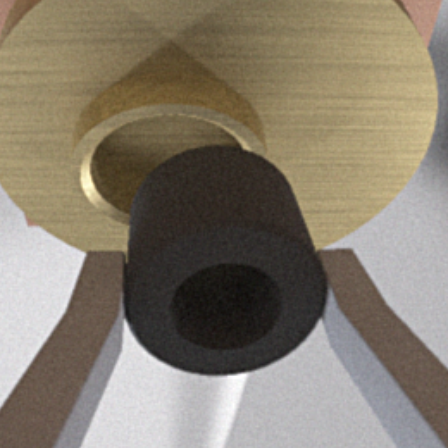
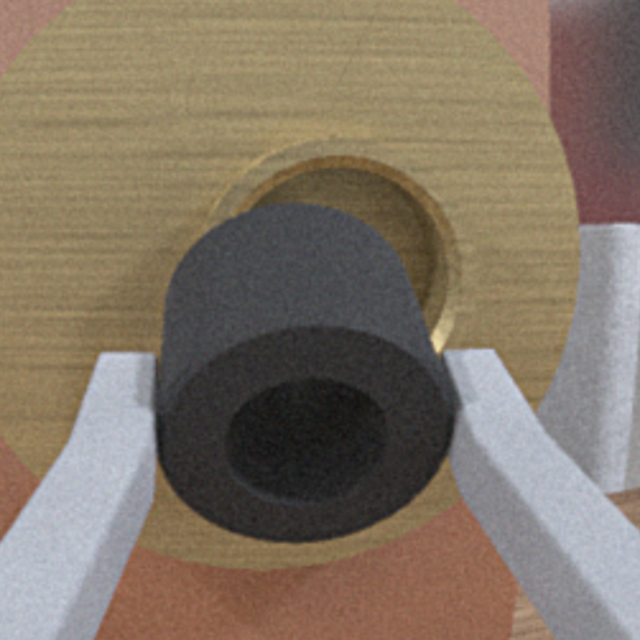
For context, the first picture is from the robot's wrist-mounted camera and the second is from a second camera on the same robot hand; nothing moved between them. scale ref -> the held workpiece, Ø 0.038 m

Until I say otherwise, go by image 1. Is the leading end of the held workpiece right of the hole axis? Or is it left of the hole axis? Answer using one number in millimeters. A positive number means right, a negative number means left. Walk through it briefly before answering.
Leading end at (214, 222), hole at (169, 179)
Gap along the axis ≈ 15.0 mm
Pushed straight in, it lands at (210, 172)
Its miss has a component of 41.5 px right
Scale that way ≈ 4.16 px/mm
Offset = 41.5 / 4.16 = 10.0 mm
=> +10.0
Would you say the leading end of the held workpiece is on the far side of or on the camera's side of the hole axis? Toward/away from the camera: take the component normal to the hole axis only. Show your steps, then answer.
Image 1: leading end at (214, 222), hole at (169, 179)
Image 2: leading end at (289, 316), hole at (339, 283)
Let g be the gap along the axis, d the offset away from image 1's camera, and s the offset to the right in image 1
s ≈ 10.0 mm
In image 1 it looks 9.8 mm out along the axis: 0.75 g + 0.66 d - 0.03 s = 9.8
In image 2 it looks -1.3 mm out along the axis: 0.21 g - 0.77 d - 0.6 s = -1.3
Solving: g = 15.2 mm, d = -2.0 mm
=> Camera's side
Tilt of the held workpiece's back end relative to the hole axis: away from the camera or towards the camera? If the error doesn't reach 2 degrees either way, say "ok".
Towards
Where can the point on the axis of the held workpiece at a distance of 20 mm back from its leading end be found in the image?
(222, 275)
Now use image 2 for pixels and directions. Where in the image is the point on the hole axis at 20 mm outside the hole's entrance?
(358, 305)
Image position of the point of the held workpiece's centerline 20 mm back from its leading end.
(300, 395)
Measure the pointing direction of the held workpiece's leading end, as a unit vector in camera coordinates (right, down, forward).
[0.00, -0.43, 0.90]
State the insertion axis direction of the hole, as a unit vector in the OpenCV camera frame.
[0.00, -0.08, 1.00]
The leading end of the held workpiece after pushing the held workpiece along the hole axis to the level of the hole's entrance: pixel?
(281, 298)
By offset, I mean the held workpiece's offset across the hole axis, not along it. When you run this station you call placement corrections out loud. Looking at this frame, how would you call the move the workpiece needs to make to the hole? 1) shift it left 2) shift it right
2
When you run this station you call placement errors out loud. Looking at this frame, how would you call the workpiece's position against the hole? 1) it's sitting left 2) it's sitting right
1
